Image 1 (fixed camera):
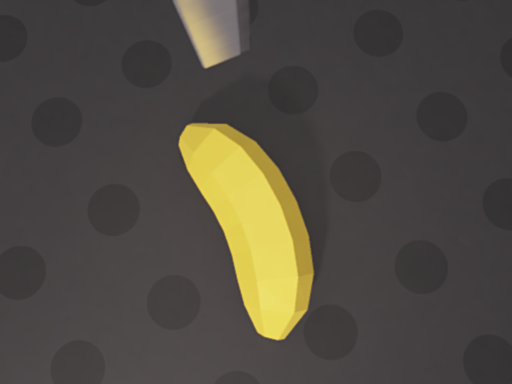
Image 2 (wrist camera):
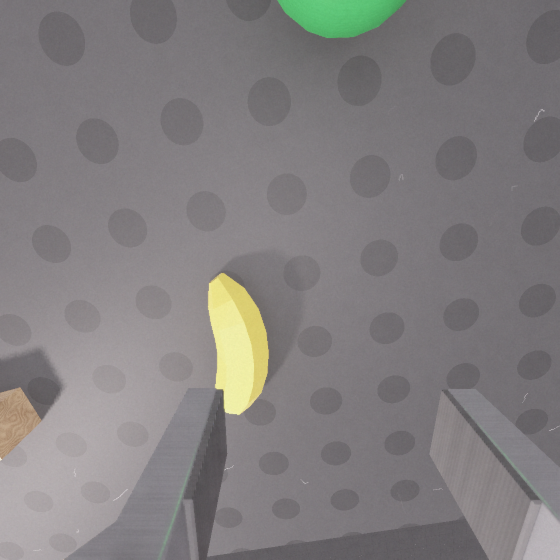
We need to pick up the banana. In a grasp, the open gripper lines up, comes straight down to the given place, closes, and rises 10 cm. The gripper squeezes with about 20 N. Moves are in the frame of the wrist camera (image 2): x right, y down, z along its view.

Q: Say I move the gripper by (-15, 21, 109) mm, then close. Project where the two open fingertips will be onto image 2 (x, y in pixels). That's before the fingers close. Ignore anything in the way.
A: (233, 375) and (327, 376)

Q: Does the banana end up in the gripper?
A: No
